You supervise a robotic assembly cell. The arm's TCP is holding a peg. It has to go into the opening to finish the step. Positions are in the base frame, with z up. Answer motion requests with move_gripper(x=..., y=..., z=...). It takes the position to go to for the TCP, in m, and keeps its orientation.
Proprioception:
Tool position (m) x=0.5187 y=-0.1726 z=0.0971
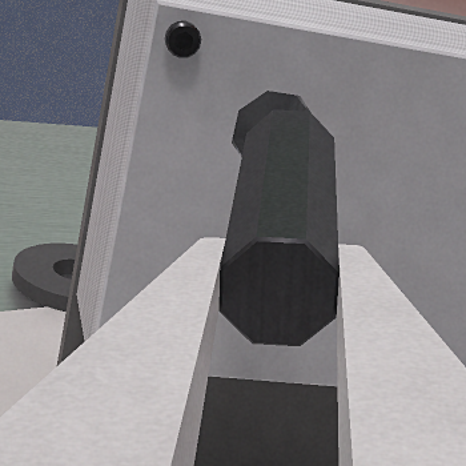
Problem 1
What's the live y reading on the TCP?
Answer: -0.1726

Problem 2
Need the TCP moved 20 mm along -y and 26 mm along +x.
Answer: move_gripper(x=0.5447, y=-0.1926, z=0.0971)
